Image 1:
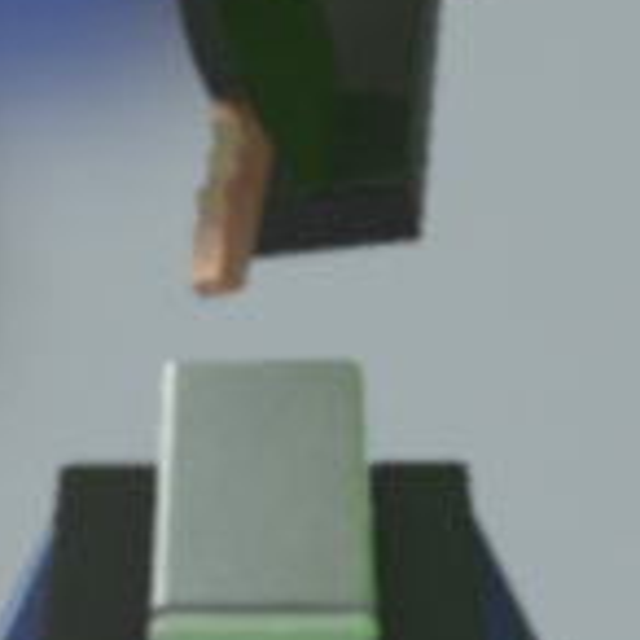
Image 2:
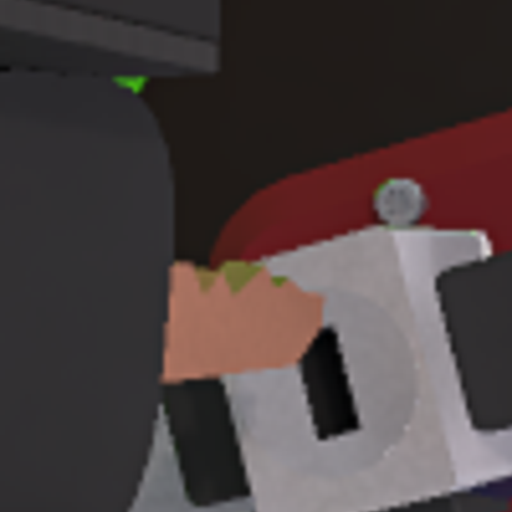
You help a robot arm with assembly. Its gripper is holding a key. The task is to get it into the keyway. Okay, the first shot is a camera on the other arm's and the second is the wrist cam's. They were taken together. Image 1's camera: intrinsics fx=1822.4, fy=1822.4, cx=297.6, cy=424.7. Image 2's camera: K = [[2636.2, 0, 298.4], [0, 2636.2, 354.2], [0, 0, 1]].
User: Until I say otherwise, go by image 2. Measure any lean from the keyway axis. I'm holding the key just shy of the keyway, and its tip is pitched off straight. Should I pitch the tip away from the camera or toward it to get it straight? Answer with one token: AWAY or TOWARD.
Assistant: AWAY

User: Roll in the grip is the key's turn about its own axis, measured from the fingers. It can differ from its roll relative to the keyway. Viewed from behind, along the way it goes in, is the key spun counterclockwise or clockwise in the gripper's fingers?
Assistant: clockwise

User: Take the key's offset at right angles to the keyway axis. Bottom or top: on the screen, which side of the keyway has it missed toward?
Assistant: top

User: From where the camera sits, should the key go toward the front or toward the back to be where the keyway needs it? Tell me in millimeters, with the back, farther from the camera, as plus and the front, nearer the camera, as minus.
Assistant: +3.3 mm

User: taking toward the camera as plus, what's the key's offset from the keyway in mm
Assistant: +3.3 mm

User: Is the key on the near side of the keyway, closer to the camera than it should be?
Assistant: Yes

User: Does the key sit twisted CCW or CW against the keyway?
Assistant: It sits twisted 22.1° CW.

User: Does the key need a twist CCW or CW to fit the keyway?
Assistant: It needs a 22.1° twist CCW.

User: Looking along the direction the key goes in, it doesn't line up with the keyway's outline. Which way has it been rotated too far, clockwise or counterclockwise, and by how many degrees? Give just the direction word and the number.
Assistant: clockwise 22.1
